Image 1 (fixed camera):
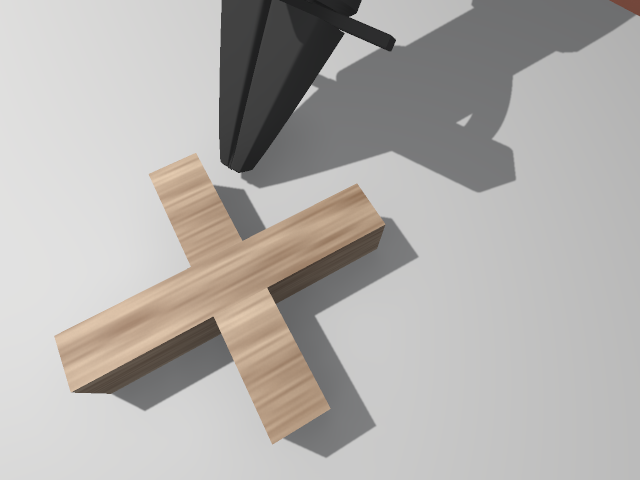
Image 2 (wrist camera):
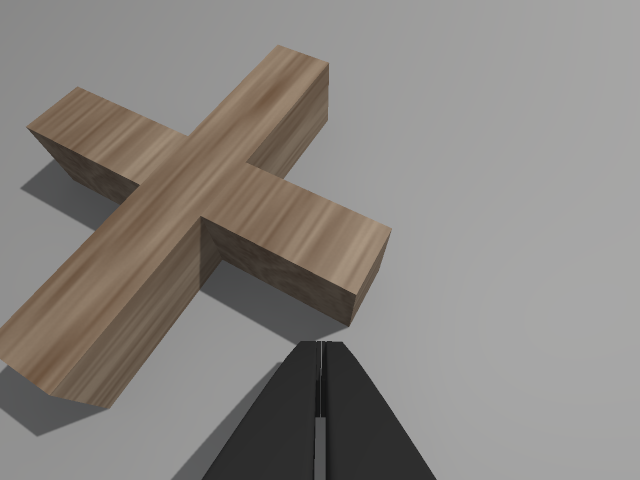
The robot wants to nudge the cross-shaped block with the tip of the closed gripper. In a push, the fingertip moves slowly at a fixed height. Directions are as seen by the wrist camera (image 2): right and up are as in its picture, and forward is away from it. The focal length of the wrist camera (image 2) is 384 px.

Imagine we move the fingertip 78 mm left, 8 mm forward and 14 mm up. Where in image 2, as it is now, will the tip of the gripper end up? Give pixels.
[106, 313]

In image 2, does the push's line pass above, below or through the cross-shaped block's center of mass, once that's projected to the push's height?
Below it

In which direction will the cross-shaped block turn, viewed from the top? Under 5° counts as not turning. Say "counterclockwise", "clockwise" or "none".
clockwise

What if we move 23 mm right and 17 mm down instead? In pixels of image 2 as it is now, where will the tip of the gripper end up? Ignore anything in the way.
[387, 407]
